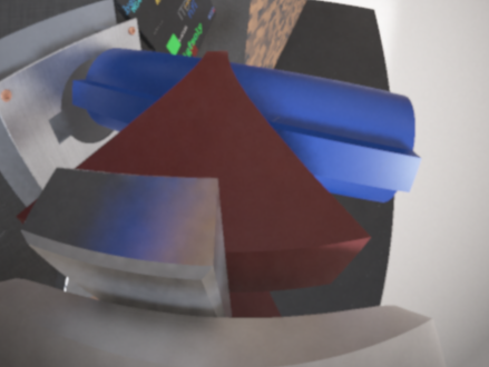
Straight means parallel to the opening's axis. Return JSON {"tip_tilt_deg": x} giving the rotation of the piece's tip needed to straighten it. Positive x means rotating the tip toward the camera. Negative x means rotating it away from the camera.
{"tip_tilt_deg": -3}
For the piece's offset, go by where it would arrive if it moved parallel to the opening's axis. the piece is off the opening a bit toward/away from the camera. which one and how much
away, 6.1 mm
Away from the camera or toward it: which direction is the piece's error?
Away from the camera.
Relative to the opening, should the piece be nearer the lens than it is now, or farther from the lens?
Nearer
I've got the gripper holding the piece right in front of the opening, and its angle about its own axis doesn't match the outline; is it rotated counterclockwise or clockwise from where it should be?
It's rotated 23° clockwise from where it should be.
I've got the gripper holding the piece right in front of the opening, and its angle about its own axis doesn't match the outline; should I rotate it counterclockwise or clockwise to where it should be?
Rotate it 23° counterclockwise.
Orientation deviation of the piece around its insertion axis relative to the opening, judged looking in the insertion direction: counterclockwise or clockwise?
clockwise
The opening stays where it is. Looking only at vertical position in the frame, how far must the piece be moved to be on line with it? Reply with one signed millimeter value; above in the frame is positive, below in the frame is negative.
-8.9 mm
